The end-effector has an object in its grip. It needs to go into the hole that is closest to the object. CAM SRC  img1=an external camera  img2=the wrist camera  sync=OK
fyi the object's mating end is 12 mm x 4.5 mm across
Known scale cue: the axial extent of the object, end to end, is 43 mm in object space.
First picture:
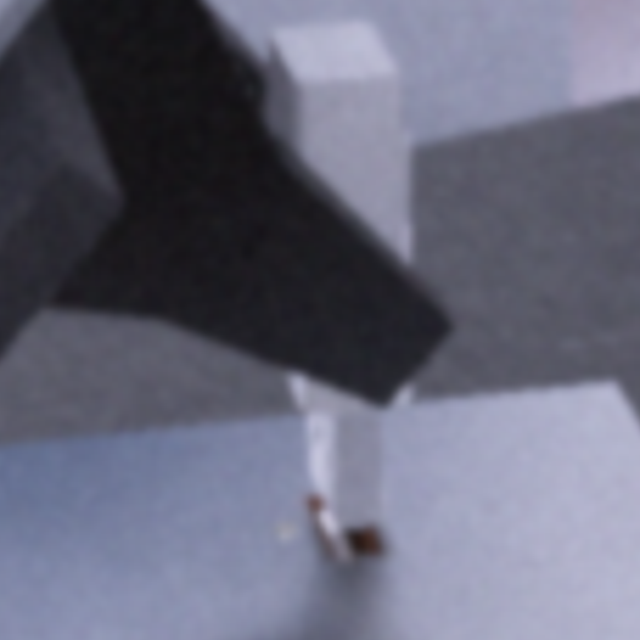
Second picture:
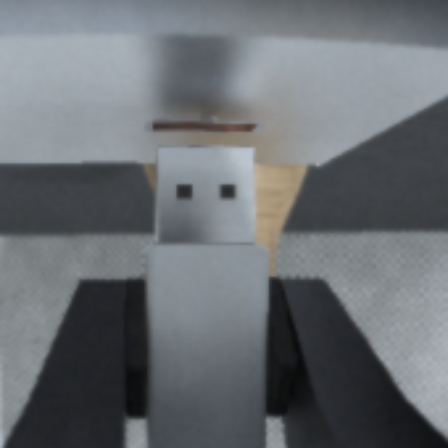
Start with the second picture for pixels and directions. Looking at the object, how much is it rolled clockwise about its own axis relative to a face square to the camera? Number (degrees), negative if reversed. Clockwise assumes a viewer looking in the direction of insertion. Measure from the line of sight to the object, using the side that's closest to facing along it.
6

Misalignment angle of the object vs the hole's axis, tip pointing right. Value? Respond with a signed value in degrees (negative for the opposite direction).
0

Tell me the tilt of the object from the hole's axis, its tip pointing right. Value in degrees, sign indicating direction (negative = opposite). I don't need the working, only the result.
0

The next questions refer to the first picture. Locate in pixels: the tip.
[347, 499]

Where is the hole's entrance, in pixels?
[344, 525]

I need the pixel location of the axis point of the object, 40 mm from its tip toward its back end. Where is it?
[334, 81]

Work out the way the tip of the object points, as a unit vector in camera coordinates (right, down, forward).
[0.00, 0.84, 0.55]

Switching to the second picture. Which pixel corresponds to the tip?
[203, 148]

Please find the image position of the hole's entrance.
[203, 126]

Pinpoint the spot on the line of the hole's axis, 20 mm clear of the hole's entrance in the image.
[204, 288]

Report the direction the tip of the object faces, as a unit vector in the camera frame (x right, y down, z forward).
[0.00, -1.00, 0.01]

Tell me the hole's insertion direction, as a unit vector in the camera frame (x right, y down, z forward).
[0.00, -1.00, 0.01]

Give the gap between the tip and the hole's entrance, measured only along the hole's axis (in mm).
3 mm

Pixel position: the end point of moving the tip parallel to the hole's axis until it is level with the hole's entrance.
[203, 127]

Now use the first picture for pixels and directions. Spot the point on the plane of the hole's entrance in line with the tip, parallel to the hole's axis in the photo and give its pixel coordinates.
[348, 524]
